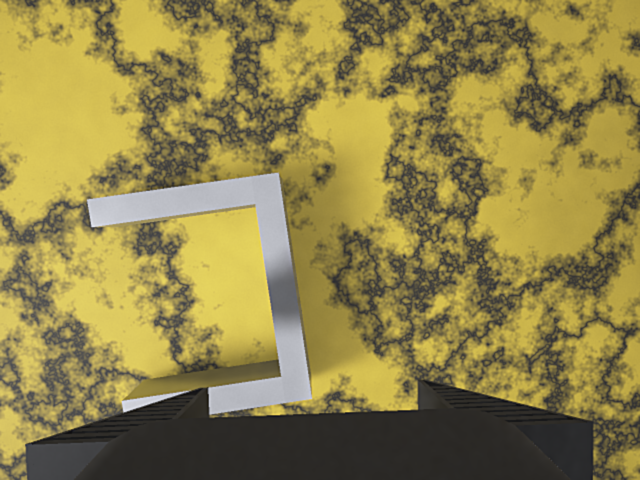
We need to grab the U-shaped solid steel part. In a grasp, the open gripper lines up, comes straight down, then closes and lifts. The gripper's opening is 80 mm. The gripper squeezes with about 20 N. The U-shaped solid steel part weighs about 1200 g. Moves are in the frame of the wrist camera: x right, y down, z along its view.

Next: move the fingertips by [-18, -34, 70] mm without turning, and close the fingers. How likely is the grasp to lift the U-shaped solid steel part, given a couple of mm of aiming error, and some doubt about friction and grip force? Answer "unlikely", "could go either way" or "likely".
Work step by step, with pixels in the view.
Open fingertips: [214, 291] and [355, 287]
Their height above the table: 33 mm
Way in: clear.
Between the pads: nothing. They close 3 mm short of it.
Answer: unlikely

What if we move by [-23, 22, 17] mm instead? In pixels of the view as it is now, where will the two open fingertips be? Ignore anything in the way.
[168, 440] and [355, 432]

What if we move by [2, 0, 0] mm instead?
[215, 406] and [423, 398]

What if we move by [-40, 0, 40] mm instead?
[151, 370] and [315, 364]

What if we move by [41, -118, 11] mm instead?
[317, 106] and [510, 103]
